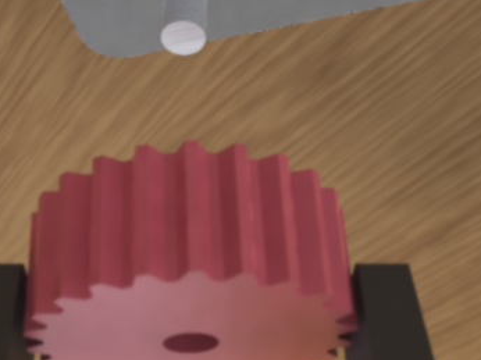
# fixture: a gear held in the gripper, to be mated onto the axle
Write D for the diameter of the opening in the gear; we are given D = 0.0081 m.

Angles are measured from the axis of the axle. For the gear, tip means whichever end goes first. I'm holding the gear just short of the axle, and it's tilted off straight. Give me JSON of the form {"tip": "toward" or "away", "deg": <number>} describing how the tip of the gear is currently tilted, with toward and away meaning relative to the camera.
{"tip": "toward", "deg": 5.9}
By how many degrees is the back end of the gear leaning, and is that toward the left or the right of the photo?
3.9°, toward the right.
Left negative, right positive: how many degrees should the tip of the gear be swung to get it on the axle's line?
3.9°
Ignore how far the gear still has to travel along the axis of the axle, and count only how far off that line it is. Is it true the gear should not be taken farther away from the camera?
Yes
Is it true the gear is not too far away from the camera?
No
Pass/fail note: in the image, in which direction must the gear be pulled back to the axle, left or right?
Left
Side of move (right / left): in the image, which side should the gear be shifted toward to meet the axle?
Left
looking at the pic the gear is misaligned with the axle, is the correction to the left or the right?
to the left
